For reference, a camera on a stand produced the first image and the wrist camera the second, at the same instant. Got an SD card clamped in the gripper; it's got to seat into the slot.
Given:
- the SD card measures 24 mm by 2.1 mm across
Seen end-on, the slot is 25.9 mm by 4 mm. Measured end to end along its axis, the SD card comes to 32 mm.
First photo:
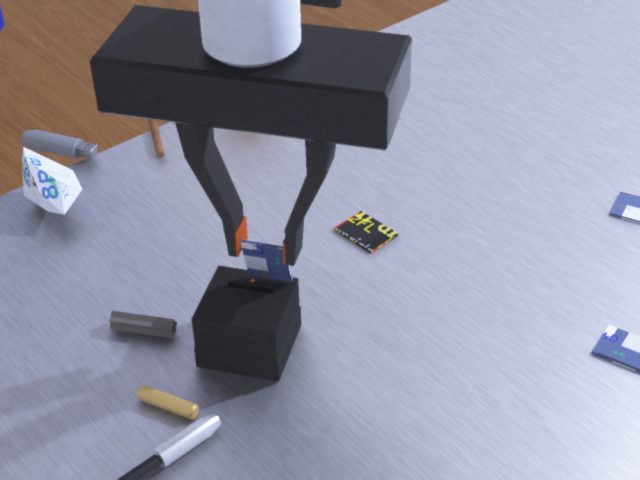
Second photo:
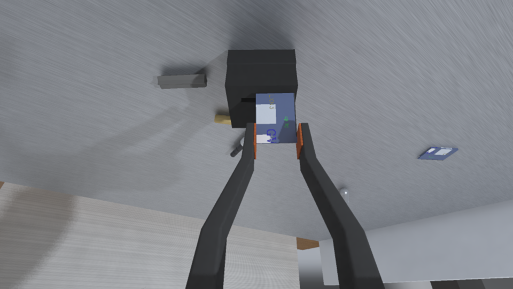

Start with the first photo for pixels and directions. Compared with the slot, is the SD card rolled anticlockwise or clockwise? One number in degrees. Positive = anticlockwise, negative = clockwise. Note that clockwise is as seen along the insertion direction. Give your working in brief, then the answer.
Across its leading end, its midline runs from (249, 273) to (292, 280)
Matched to the slot, that would run from (249, 273) to (292, 280)
So it's rolled about 0°
Final answer: 0
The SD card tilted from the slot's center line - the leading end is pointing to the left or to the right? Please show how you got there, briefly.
Leading end at (270, 277)
30 mm back along its center line: (263, 246)
If it were straight, that would be at (267, 233)
The difference has a component of 5.0 px to the left
At about 1.96 px/mm, that's 5.0 / 1.96 = 2.6 mm
Its back end leans asin(2.6 / 30) = 5° that way, so its leading end points to the right
Final answer: Right
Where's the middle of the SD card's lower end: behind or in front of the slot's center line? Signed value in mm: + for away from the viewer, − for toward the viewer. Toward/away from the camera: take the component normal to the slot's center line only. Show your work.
The first photo: leading end at (270, 277), slot at (250, 287)
The second photo: leading end at (275, 93), slot at (260, 100)
Let g be the gap along the axis, d the offset away from the first photo's camera, and s the offset to the right in the first photo
s ≈ 11.3 mm
In the first photo it looks 4.4 mm out along the axis: 0.75 g + 0.66 d - 0.01 s = 4.4
In the second photo it looks -4.1 mm out along the axis: 0.72 g - 0.65 d - 0.24 s = -4.1
Solving: g = 2.1 mm, d = 4.5 mm
Final answer: 4.5
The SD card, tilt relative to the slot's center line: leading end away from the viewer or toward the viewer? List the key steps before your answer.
If it were straight, the SD card would be seen about 49° from end-on
It's seen about 32° from end-on
Its back end leans 49 - 32 = 17° toward the viewer, so its leading end points away from the viewer
Final answer: Away
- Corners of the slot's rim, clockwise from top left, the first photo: (227, 280), (274, 288), (272, 293), (225, 285)
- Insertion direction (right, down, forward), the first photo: [0.02, 0.77, 0.64]
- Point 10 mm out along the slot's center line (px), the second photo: (260, 112)
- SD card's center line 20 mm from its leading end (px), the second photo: (276, 124)
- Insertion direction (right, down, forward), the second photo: [0.01, -0.84, 0.55]
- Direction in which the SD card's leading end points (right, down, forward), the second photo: [-0.01, -0.96, 0.27]
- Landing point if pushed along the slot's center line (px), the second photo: (275, 91)
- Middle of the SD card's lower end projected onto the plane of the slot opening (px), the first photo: (270, 280)
